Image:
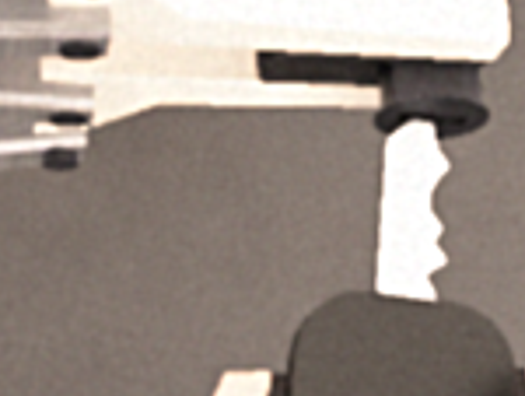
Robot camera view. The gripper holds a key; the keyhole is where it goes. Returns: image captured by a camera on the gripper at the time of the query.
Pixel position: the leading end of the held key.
(419, 125)
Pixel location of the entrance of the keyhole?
(431, 118)
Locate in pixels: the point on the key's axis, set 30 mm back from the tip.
(404, 368)
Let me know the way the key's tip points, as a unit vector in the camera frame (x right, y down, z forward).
[0.06, -0.98, 0.17]
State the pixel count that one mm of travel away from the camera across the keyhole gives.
3.1
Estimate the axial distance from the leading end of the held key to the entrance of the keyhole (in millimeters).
1.0 mm
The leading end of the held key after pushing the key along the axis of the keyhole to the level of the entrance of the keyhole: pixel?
(419, 117)
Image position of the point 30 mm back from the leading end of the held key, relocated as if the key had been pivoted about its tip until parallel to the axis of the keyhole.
(432, 369)
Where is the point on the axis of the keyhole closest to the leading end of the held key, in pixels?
(431, 127)
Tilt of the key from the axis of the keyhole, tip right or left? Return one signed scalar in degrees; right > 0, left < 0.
6.3
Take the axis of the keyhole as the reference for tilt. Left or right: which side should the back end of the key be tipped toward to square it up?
Right
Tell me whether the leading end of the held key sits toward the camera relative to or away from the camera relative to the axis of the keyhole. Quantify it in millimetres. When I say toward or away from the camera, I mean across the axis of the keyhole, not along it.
toward, 0.6 mm
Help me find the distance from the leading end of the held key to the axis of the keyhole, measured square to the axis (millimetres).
1.6 mm
